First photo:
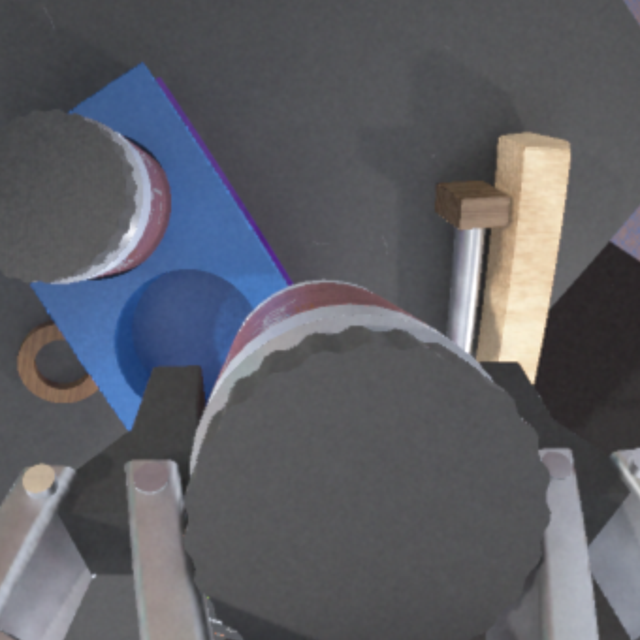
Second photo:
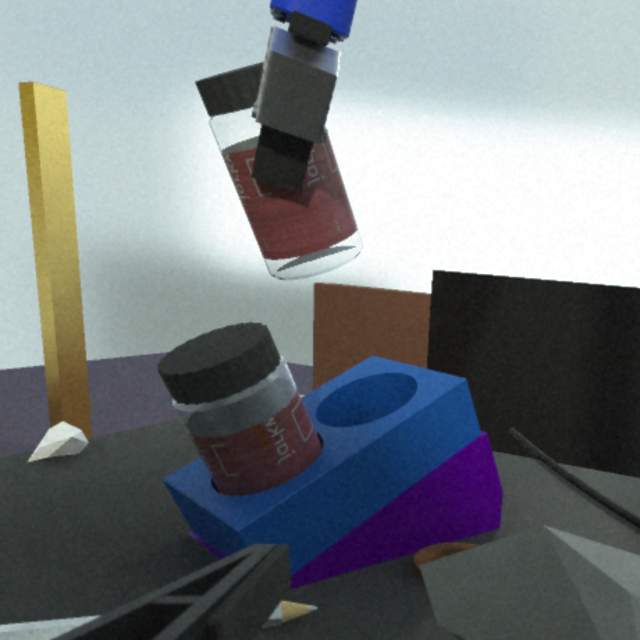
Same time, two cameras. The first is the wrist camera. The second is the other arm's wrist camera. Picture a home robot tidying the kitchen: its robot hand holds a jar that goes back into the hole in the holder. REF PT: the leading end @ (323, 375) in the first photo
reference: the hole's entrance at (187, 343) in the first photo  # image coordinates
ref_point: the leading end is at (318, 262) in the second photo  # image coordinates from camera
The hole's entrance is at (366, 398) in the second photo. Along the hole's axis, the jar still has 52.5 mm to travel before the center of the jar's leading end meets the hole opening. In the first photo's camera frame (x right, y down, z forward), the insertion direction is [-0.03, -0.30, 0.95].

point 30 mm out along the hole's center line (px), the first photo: (173, 362)
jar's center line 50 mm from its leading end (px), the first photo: (347, 449)
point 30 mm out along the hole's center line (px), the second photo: (343, 335)
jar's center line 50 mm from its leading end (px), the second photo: (274, 142)
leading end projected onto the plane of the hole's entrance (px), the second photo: (356, 367)
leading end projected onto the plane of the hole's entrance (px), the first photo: (308, 338)
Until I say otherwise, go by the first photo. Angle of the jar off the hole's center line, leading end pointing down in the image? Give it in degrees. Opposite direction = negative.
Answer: -0.3
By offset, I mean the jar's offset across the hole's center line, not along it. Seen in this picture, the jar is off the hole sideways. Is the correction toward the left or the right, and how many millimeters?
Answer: Toward the left, 37 mm
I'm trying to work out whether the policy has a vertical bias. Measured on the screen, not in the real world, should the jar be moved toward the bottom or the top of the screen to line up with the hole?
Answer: Bottom
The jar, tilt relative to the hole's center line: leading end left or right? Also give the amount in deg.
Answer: right, 1.2°
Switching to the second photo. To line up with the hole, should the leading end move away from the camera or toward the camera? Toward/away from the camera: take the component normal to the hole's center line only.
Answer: toward
